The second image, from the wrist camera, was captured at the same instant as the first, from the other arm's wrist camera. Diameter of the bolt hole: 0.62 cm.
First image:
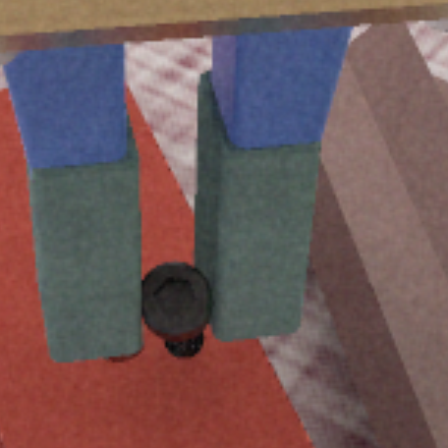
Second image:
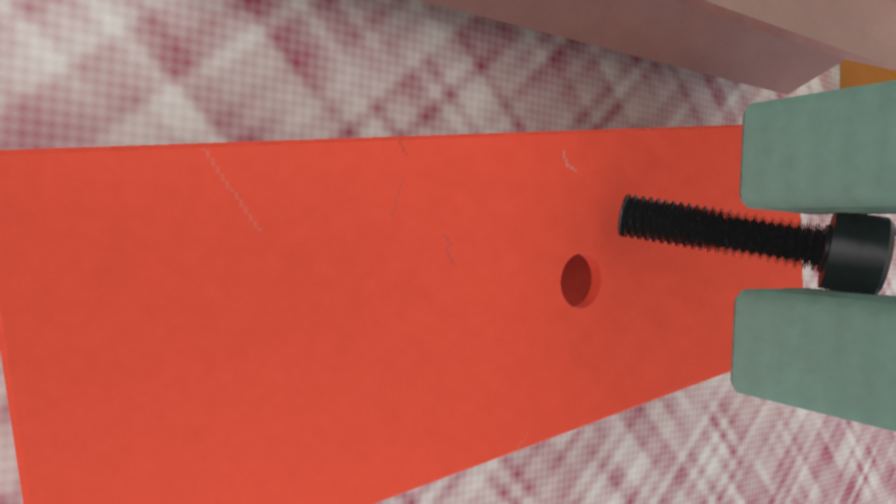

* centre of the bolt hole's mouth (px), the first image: (118, 343)
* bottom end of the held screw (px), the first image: (184, 339)
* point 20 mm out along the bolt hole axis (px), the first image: (114, 223)
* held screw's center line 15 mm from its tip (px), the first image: (179, 314)
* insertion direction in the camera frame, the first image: [-0.09, 0.67, 0.74]
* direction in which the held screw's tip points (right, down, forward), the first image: [-0.07, 0.17, 0.98]
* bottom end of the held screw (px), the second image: (623, 214)
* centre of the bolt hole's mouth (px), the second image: (581, 280)
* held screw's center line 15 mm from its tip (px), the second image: (772, 239)
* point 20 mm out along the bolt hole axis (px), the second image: (748, 299)
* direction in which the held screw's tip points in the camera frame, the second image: [-0.88, -0.19, 0.44]
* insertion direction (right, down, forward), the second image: [-0.53, -0.03, 0.85]
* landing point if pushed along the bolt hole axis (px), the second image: (604, 215)
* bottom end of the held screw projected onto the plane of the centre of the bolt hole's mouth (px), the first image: (184, 354)

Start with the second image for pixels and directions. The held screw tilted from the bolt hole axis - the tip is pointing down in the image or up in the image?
up

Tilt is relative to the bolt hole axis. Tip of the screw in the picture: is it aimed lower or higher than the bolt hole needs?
higher

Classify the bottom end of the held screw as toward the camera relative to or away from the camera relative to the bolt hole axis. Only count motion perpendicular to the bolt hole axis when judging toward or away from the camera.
away

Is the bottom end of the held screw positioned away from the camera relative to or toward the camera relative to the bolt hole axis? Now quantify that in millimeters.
away, 3.1 mm

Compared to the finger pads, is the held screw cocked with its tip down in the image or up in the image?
up

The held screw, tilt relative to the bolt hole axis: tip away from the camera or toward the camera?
toward

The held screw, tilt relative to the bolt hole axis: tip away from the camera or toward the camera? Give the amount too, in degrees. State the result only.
toward, 31 degrees
